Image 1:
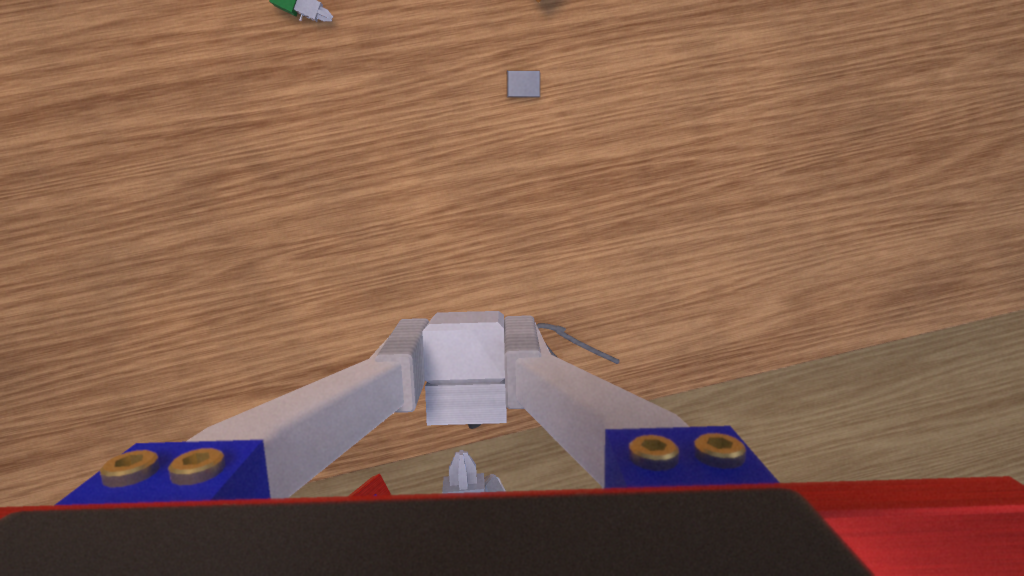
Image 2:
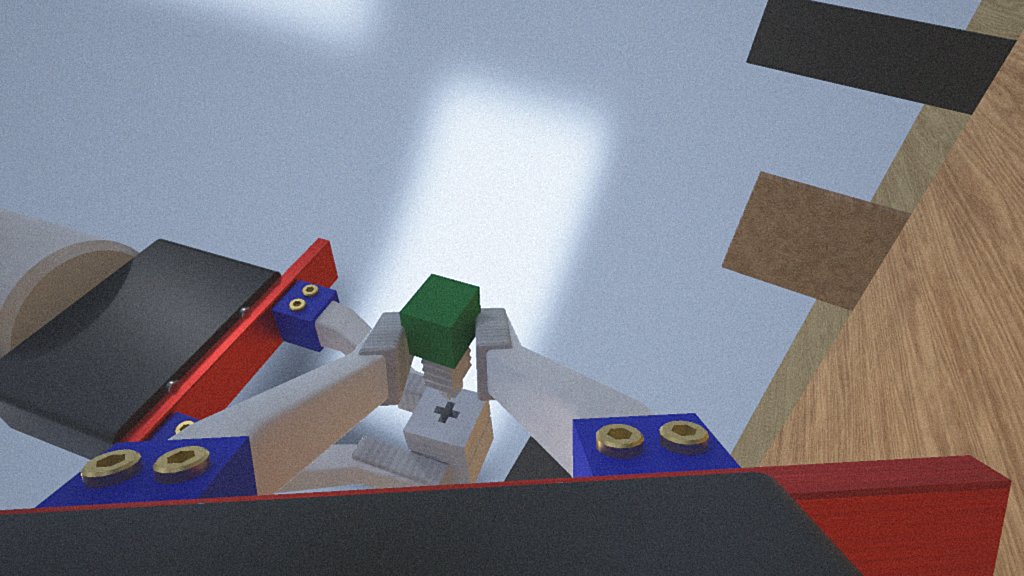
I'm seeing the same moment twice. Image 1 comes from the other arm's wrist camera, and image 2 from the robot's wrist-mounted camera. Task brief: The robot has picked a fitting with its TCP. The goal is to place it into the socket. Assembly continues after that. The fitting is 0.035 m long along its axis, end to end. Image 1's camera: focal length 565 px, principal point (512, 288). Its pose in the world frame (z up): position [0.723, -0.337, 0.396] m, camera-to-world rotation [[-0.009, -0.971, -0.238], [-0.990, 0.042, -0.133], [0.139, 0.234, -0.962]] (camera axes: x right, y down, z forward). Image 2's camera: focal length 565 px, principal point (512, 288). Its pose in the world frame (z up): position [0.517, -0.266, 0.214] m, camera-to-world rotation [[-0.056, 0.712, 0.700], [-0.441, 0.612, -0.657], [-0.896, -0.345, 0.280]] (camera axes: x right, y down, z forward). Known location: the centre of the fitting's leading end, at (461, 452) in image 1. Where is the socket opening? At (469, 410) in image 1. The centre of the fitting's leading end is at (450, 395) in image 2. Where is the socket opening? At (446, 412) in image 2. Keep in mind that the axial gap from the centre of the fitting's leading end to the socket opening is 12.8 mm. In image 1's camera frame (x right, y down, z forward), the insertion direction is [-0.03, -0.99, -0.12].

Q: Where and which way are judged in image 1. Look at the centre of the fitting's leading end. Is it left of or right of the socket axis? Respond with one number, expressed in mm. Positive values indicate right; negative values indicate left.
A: -2.4

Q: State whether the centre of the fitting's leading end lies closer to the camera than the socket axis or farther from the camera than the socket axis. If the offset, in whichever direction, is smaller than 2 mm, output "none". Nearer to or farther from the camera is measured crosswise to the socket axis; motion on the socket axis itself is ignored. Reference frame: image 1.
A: farther

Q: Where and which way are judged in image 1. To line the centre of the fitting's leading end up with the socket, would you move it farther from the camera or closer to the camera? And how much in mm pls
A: closer, 4.4 mm

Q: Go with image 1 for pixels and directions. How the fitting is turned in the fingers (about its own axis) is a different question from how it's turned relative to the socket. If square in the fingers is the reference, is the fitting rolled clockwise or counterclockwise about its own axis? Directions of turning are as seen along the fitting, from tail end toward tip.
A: clockwise

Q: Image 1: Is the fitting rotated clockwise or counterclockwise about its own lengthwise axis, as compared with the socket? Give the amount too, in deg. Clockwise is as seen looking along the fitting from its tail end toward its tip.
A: clockwise, 3°
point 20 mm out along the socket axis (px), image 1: (471, 485)
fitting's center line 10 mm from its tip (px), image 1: (464, 487)
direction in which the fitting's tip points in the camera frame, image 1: [-0.06, -0.98, -0.17]
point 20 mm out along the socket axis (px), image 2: (437, 367)
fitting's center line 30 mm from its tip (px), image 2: (442, 314)
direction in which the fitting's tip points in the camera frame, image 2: [0.00, 0.76, 0.65]
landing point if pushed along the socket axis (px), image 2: (456, 423)
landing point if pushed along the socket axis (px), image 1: (459, 405)
